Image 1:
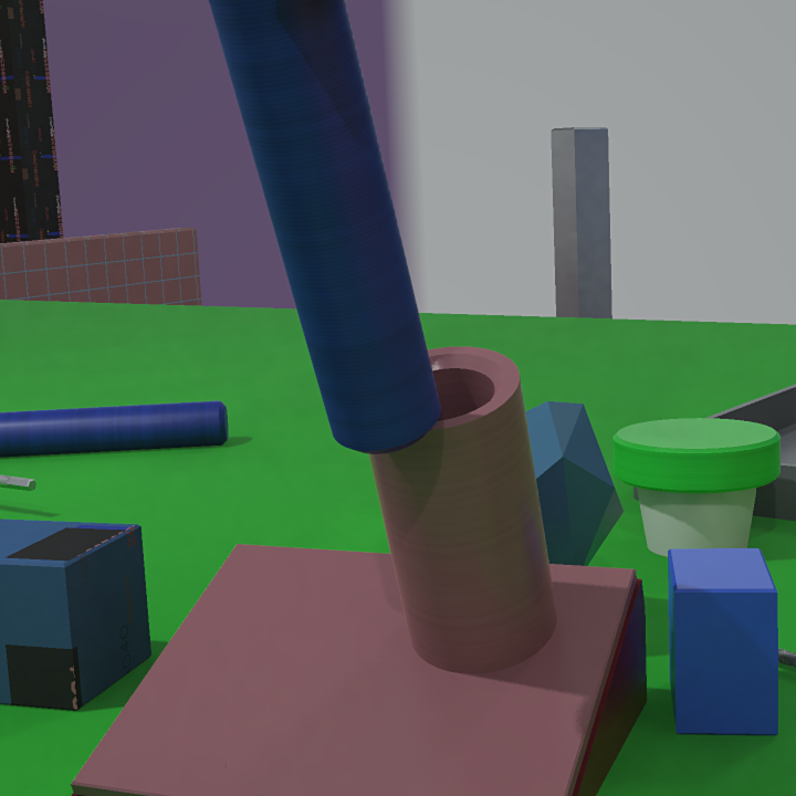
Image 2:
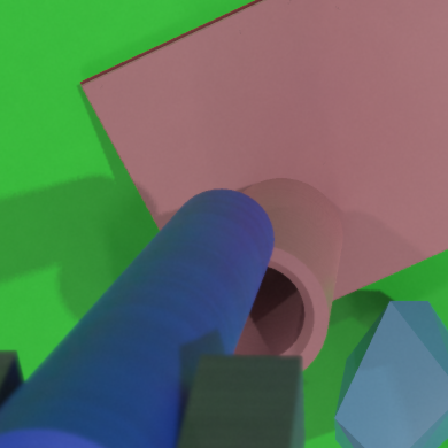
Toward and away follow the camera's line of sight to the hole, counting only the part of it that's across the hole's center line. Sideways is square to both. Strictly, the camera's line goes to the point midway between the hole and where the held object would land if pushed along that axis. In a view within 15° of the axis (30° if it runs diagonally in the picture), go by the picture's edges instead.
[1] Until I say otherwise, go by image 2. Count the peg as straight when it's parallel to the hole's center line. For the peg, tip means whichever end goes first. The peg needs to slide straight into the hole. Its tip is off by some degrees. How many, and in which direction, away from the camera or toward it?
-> 2.2 degrees, away from the camera.

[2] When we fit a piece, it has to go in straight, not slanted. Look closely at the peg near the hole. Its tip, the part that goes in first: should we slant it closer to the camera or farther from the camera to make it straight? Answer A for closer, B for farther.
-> A

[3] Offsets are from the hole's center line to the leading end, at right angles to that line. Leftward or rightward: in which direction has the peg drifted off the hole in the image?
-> Leftward

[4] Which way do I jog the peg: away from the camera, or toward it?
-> away

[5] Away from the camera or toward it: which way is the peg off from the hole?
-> toward

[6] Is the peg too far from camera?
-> No
